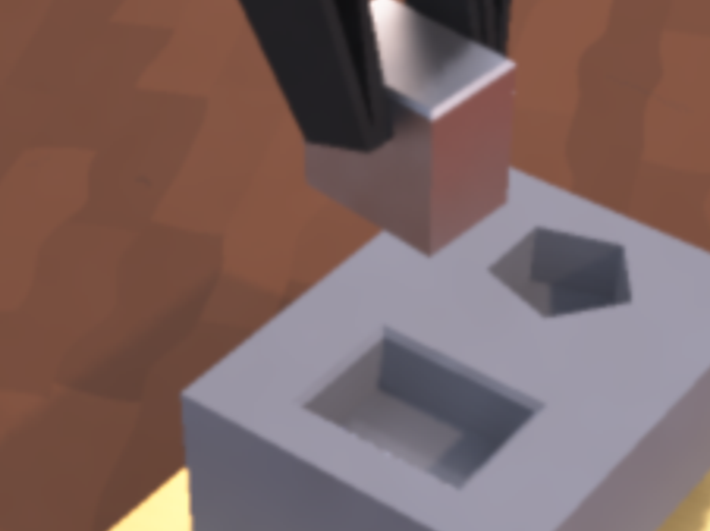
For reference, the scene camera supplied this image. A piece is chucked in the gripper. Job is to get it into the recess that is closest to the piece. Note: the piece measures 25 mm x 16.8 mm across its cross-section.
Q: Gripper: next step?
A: Tilt the piece's rear end 2.1 deg to the right and 3.3 deg further from the camera, pivoting on its bottom. Roll it 7.3 deg anticlockwise, as seen from its rear end. Move the piece 4 mm to the right and 3 mm nearer to the camera. Then push it straight in.

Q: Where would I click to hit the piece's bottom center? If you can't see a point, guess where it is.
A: [405, 197]

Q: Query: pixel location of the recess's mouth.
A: [419, 403]

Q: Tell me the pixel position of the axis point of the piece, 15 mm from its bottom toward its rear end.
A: [406, 111]

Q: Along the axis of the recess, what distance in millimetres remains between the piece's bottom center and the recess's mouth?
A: 38 mm

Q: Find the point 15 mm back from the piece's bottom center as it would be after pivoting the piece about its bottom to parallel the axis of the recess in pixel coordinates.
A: [410, 107]

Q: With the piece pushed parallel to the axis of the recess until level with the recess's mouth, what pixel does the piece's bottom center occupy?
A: [395, 391]
